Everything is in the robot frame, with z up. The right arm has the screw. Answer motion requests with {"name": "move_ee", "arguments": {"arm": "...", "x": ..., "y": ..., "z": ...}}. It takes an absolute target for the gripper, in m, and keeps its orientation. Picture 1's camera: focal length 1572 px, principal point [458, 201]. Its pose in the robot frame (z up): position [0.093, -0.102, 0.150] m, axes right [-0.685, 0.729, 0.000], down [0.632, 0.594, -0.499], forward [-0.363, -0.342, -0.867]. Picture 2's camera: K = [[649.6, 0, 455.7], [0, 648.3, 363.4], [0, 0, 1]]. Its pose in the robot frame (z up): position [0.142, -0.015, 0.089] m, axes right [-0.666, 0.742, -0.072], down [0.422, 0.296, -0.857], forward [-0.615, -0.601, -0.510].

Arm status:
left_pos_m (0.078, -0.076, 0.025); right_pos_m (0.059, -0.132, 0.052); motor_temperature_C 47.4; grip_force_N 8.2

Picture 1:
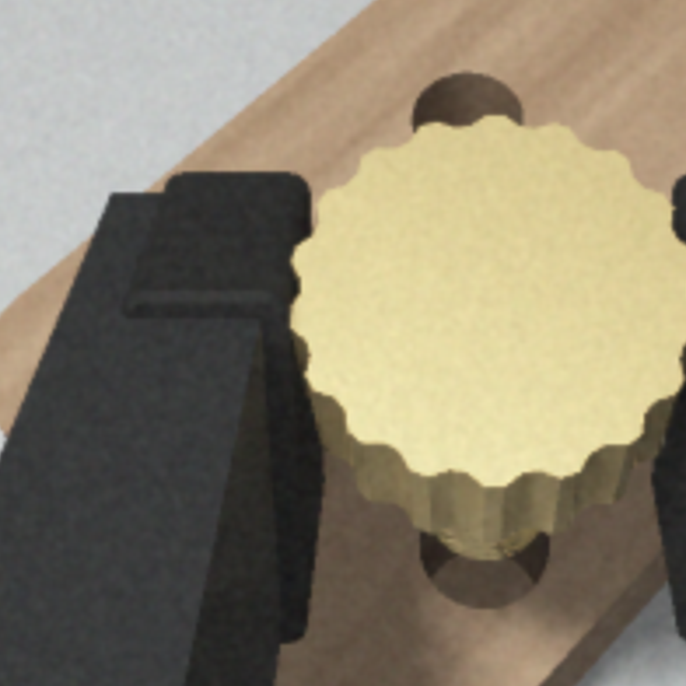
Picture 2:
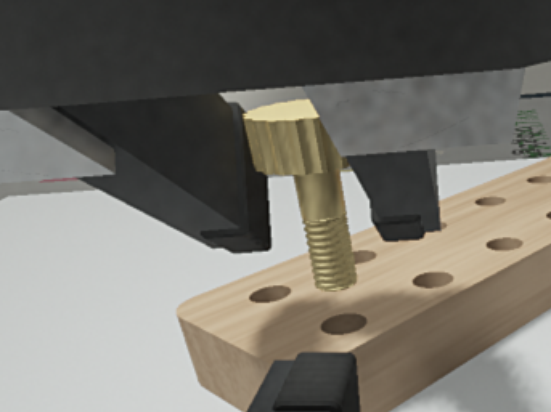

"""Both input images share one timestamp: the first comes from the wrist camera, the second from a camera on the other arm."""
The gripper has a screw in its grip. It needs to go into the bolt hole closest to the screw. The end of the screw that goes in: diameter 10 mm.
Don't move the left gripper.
{"name": "move_ee", "arguments": {"arm": "left", "x": 0.078, "y": -0.076, "z": 0.025}}

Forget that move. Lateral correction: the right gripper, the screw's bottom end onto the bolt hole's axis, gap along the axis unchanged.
{"name": "move_ee", "arguments": {"arm": "right", "x": 0.059, "y": -0.132, "z": 0.052}}
